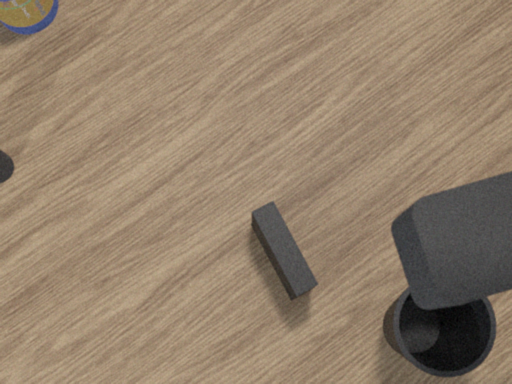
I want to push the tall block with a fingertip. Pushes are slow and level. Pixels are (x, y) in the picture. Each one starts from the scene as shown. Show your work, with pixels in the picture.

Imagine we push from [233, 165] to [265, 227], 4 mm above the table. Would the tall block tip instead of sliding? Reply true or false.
Center of mass: [282, 253]
The push is 4 mm up, and the edge of the base is 33 mm past the center of mass.
Tipping takes table friction over about 8.2, and most tables have less.
Answer: false

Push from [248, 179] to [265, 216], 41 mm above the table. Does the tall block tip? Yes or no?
Center of mass: [282, 253]
The push is 41 mm up, and the edge of the base is 33 mm past the center of mass.
Tipping takes table friction over about 0.8, and most tables have less.
Answer: No

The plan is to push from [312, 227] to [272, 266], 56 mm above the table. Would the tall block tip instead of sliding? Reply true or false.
Center of mass: [282, 253]
The push is 56 mm up, and the edge of the base is 10 mm past the center of mass.
Tipping takes table friction over about 0.2, and most tables have more.
Answer: true

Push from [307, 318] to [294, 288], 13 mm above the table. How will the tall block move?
Center of mass: [282, 253]
The line of the push goes through the center of mass.
That leaves almost no lever to turn it.
Answer: It slides along with almost no turn.

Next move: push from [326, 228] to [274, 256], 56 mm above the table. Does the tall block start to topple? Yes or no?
Center of mass: [282, 253]
The push is 56 mm up, and the edge of the base is 8 mm past the center of mass.
Tipping takes table friction over about 0.1, and most tables have more.
Answer: Yes
